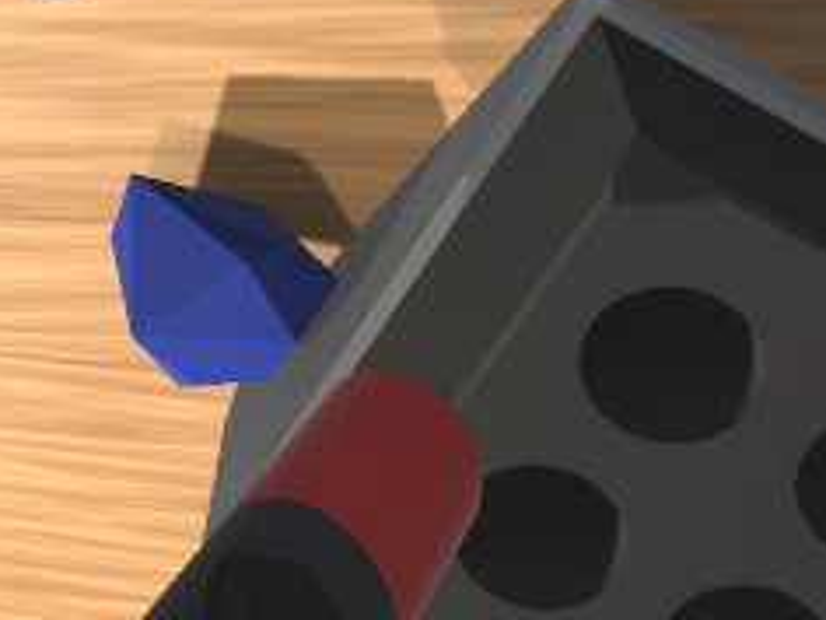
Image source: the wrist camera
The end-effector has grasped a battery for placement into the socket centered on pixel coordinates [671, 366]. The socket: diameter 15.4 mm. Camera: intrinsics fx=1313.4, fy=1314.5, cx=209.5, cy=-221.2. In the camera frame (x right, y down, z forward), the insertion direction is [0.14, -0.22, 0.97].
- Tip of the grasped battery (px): (398, 454)
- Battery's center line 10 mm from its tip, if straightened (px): (398, 551)
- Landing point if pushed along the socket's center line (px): (399, 366)
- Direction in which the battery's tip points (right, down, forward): [0.48, -0.08, 0.87]
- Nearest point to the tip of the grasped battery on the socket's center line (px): (698, 457)
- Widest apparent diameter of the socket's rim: 186 px
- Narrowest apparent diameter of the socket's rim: 156 px
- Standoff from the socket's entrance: 11.0 mm
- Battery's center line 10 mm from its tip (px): (350, 526)

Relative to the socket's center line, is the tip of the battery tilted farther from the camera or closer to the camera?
Farther
